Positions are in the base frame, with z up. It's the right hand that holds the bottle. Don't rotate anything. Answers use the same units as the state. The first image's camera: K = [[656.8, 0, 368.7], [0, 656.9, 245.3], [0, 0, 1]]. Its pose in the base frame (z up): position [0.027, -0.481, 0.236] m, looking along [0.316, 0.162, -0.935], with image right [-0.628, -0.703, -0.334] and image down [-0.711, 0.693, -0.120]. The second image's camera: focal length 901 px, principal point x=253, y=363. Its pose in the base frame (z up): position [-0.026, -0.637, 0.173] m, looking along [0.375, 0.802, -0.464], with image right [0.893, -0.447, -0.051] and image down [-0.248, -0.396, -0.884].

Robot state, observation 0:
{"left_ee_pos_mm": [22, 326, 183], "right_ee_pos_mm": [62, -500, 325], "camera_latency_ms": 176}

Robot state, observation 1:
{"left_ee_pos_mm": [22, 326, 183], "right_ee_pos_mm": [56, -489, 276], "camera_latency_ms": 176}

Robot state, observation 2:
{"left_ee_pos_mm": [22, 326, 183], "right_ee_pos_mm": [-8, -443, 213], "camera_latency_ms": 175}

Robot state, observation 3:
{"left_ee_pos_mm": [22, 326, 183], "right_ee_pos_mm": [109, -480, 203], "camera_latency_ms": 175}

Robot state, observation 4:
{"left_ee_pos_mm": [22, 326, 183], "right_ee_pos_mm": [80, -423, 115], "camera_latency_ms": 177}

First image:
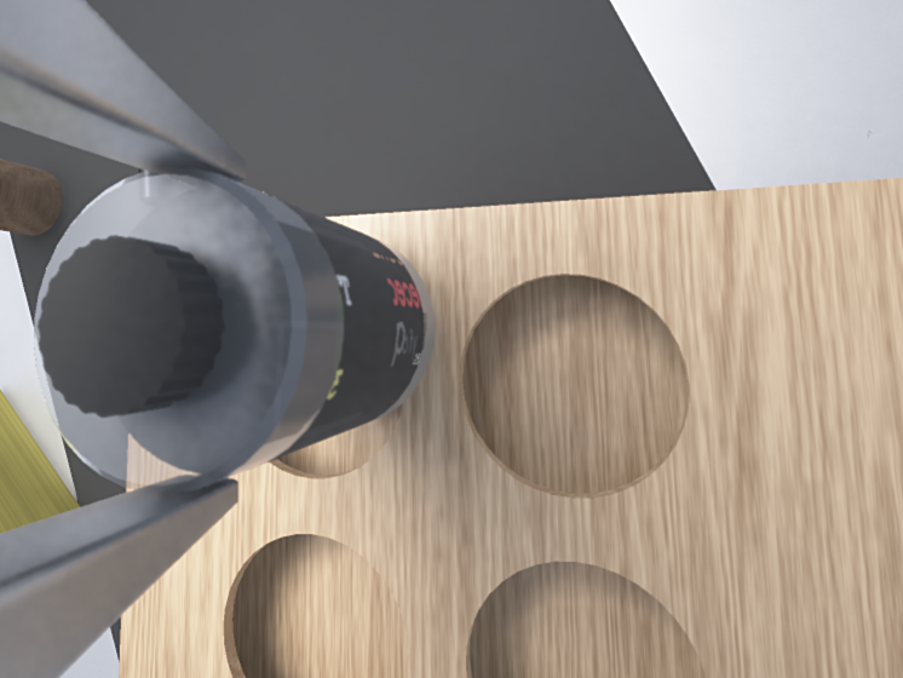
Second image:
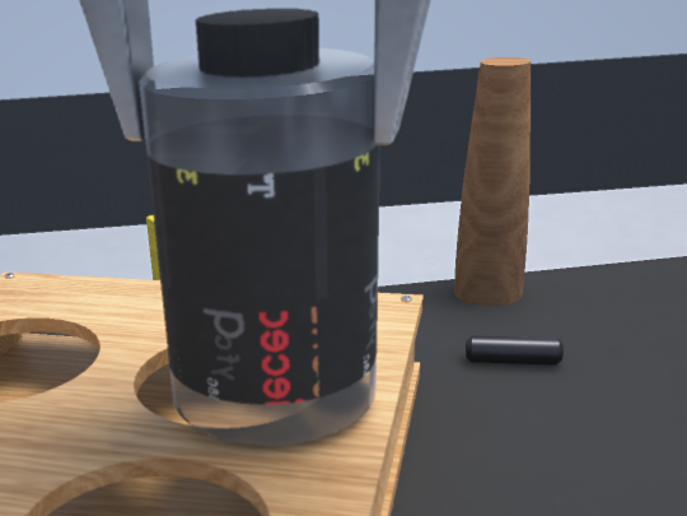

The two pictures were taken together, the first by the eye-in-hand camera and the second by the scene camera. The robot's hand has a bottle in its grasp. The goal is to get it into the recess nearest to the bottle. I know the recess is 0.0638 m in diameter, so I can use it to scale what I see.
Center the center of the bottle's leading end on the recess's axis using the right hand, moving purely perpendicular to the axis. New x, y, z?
[75, -403, 115]

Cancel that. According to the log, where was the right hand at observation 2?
[-8, -443, 213]

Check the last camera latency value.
177 ms

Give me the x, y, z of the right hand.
[80, -423, 115]
